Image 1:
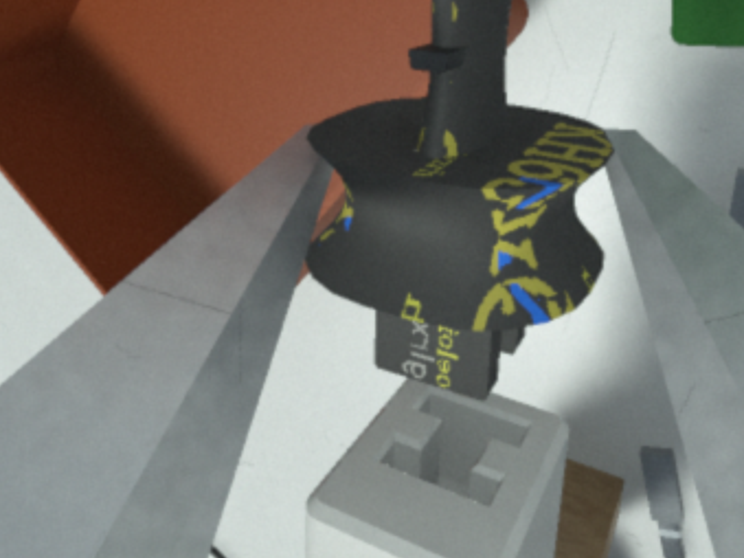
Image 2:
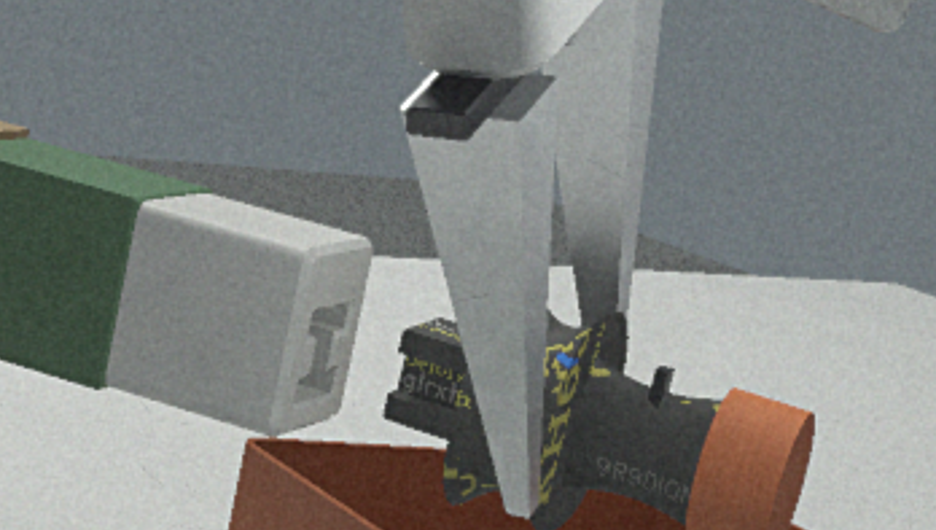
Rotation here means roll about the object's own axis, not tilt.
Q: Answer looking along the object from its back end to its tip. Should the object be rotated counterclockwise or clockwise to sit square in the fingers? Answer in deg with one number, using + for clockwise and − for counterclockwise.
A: -22
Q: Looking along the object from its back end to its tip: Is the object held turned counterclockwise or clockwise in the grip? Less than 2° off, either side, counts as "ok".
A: Clockwise
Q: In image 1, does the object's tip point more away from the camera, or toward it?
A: Away
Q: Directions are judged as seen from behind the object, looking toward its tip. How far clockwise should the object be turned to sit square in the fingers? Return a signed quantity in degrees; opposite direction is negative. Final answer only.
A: -22
